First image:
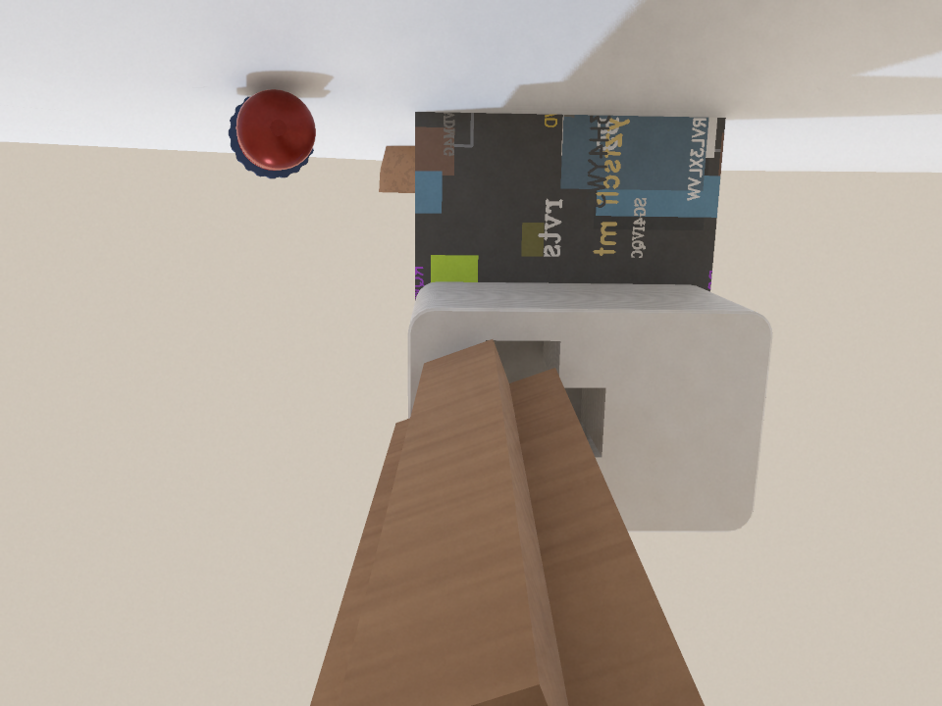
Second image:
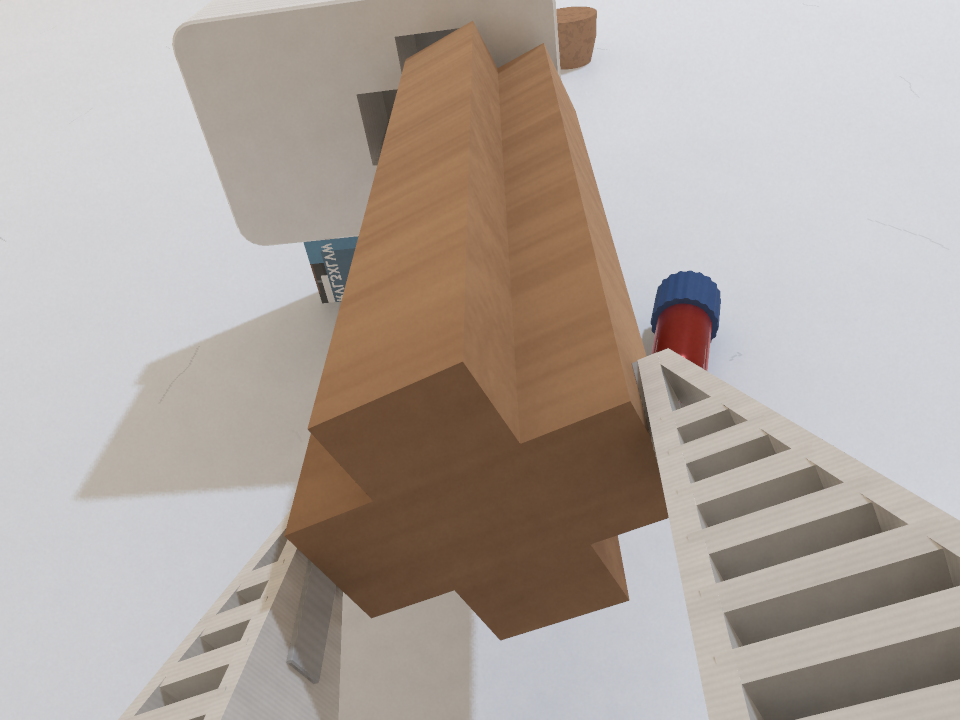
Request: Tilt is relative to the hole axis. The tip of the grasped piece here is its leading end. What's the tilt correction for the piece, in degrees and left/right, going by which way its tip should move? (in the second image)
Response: 2° right
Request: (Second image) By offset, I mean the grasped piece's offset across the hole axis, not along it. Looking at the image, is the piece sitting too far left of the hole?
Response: No
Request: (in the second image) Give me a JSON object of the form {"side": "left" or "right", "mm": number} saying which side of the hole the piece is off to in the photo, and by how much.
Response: {"side": "right", "mm": 7.6}
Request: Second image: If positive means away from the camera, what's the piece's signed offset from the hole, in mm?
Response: -2.5 mm
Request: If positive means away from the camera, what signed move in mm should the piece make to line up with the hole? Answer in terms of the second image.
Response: +2.5 mm
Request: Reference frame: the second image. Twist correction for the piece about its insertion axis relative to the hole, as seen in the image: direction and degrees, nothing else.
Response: clockwise 21°
